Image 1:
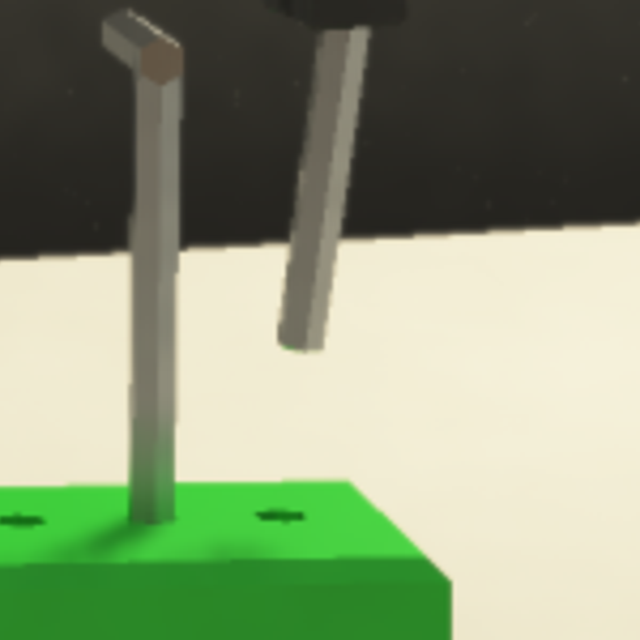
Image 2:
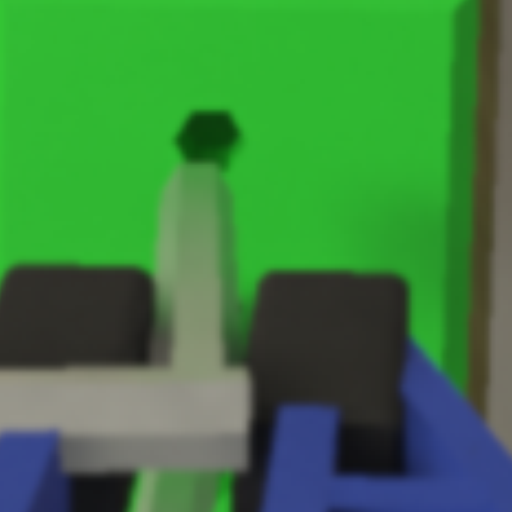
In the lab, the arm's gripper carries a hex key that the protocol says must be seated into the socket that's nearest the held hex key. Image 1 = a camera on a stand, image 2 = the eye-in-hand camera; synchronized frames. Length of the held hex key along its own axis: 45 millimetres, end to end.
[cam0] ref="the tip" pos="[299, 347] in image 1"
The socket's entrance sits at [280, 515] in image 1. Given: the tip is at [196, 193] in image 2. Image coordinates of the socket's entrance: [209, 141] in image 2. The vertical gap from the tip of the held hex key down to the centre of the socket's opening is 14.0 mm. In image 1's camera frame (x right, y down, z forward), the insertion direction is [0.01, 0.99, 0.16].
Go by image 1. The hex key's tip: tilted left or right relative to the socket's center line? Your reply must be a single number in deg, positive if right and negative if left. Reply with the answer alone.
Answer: -7
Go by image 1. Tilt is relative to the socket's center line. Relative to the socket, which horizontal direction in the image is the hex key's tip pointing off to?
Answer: Left
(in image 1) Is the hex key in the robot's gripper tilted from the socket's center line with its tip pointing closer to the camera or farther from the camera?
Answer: farther
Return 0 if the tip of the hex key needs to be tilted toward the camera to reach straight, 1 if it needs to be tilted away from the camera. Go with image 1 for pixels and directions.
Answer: 0
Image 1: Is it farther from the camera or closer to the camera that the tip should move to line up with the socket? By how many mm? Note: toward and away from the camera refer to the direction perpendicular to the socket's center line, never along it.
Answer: 0 mm
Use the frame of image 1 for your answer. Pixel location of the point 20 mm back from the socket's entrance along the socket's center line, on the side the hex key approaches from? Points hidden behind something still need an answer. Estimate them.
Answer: [285, 275]
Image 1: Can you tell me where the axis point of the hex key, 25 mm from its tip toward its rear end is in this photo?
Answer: [341, 47]
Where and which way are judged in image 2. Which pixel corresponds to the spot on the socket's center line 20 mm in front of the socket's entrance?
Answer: [189, 251]
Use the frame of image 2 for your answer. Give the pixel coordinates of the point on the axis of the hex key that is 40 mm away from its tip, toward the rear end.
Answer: [196, 398]
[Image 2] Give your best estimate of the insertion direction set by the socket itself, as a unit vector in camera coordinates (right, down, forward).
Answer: [-0.06, -0.13, 0.99]
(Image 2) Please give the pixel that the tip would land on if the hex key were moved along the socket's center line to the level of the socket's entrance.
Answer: [210, 121]
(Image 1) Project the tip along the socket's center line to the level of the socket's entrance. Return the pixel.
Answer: [296, 515]
